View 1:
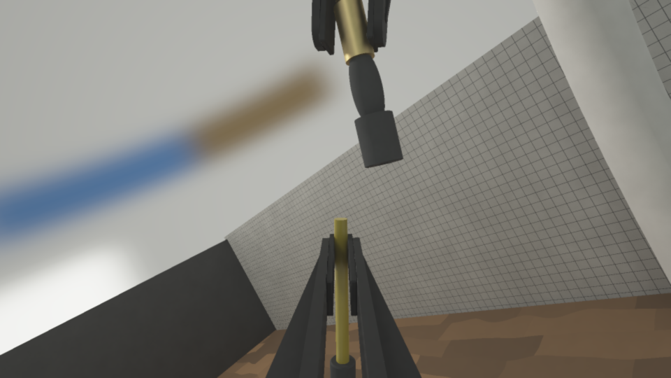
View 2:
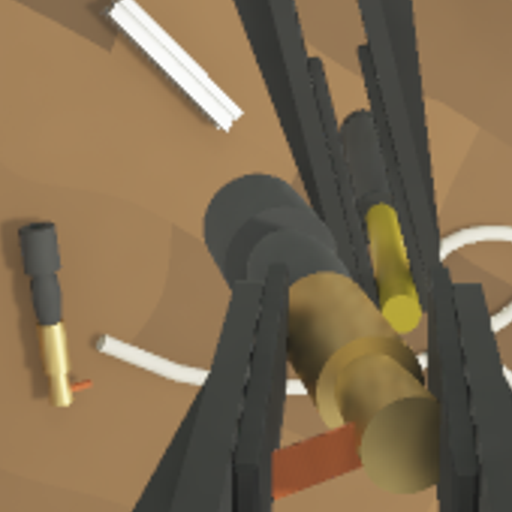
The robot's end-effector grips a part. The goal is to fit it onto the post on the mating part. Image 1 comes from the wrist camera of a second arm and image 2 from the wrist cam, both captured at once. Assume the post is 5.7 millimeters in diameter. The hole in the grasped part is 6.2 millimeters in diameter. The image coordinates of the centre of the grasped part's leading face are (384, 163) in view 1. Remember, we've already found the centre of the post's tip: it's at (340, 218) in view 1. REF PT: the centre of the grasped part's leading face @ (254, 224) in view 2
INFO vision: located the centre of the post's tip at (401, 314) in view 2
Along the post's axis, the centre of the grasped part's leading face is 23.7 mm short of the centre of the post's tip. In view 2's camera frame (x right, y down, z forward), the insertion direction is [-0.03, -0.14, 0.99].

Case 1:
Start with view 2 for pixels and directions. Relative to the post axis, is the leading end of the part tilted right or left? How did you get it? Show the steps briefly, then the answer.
Leading end at (254, 224)
50 mm back along its center line: (353, 363)
If it were straight, that would be at (234, 343)
The difference has a component of 118.1 px right
At about 10.43 px/mm, that's 118.1 / 10.43 = 11.3 mm
Its back end leans asin(11.3 / 50) = 13° that way, so its leading end points left
Final answer: left
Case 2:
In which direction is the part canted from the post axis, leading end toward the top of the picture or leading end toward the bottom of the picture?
up
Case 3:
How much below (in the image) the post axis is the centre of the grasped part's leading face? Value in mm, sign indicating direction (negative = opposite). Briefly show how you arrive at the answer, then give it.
Leading end at (254, 224), post at (401, 314)
Gap along the axis ≈ 23.7 mm
Pushed straight on, it lands at (261, 187)
Its miss has a component of 128.0 px toward the top of the picture
Scale that way ≈ 6.66 px/mm
Offset = 128.0 / 6.66 = 19.2 mm
Final answer: -19.2
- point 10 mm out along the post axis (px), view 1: (340, 195)
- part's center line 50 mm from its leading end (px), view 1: (352, 24)
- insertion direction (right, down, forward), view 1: [0.02, 0.99, 0.10]
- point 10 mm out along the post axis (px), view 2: (405, 334)
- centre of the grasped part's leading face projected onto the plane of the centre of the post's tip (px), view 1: (384, 230)
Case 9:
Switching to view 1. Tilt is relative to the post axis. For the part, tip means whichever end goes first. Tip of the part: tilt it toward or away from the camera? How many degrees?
Away, 5°
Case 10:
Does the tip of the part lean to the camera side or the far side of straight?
It leans to the camera side, by 5°.
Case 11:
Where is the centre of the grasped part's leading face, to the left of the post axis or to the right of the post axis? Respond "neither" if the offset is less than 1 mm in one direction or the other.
right
